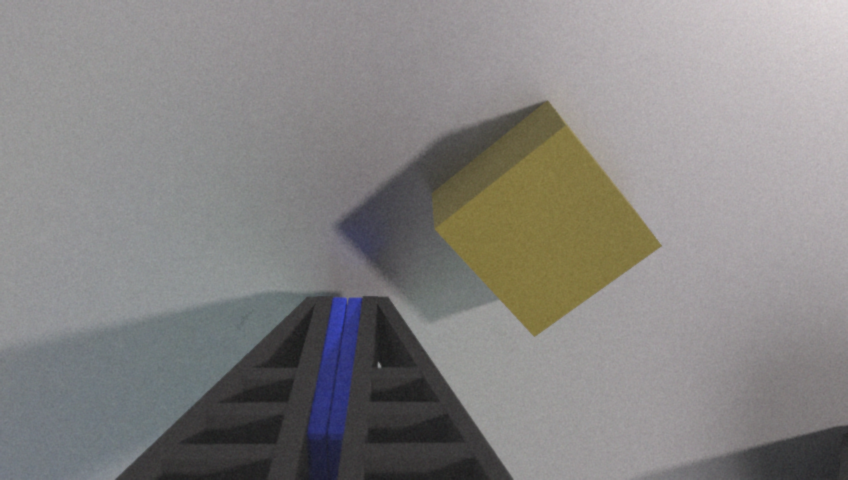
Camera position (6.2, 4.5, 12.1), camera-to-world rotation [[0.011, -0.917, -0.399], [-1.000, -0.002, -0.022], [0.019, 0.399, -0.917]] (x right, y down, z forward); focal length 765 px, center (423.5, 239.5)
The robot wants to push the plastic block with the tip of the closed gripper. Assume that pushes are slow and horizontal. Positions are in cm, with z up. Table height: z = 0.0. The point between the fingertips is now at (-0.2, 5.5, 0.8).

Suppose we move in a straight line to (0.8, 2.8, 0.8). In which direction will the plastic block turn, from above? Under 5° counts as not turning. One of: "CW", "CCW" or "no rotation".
CCW
